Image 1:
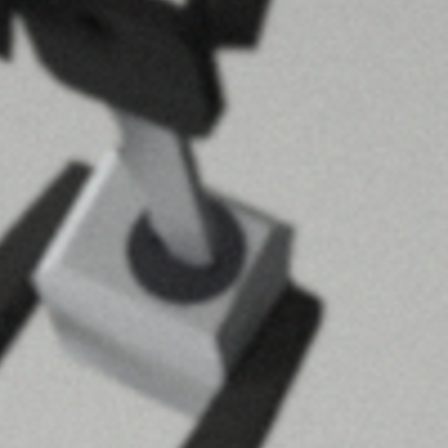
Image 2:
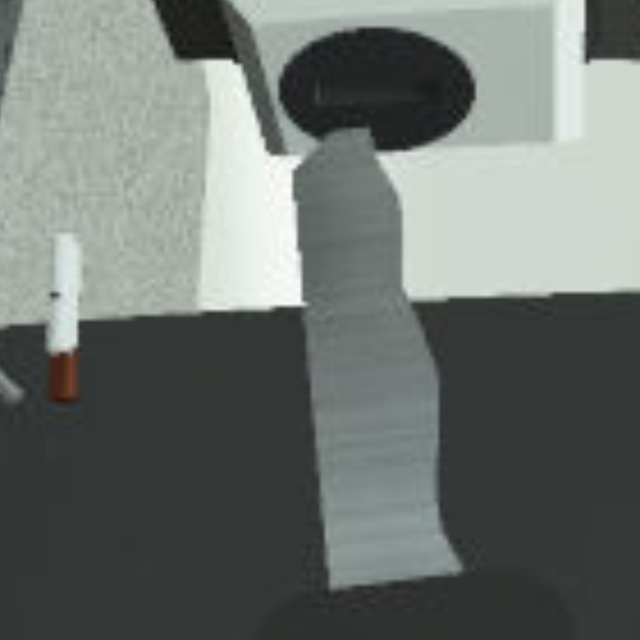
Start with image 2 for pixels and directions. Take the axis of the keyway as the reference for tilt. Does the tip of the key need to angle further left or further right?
Further right
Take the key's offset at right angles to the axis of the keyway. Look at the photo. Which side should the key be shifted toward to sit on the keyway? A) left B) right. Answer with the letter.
B
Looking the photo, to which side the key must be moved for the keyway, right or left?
Right
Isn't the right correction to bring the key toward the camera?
No
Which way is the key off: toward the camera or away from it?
Toward the camera, 2 mm.
